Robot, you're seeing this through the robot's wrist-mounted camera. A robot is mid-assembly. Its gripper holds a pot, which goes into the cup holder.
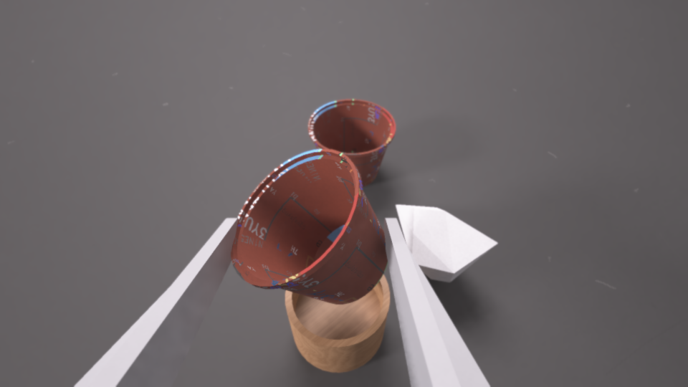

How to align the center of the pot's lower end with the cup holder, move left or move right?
left
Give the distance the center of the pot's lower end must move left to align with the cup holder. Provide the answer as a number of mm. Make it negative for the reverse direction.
+4.2
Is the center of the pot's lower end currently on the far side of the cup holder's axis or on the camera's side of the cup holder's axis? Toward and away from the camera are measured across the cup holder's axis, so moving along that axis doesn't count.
far side
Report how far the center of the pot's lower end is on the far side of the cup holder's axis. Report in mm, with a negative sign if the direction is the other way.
+4.9
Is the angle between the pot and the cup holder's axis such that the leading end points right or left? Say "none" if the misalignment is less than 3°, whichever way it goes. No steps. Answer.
right
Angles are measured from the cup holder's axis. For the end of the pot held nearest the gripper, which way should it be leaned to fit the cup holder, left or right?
right
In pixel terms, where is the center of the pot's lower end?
(348, 260)
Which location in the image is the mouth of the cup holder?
(337, 293)
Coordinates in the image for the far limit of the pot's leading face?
(347, 223)
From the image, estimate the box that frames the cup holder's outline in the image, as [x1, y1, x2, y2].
[291, 254, 382, 339]
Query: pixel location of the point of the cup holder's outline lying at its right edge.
(383, 293)
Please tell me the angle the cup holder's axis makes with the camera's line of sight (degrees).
26.4°
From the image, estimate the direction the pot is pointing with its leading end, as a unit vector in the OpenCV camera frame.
[0.52, 0.55, 0.65]
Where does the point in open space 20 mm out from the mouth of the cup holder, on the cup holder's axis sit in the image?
(336, 267)
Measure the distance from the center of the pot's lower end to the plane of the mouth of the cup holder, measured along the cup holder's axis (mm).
16.9 mm
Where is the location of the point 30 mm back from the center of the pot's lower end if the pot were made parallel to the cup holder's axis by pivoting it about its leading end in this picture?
(349, 209)
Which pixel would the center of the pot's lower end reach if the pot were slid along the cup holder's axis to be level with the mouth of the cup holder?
(348, 282)
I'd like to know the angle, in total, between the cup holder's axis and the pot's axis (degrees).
31.4°
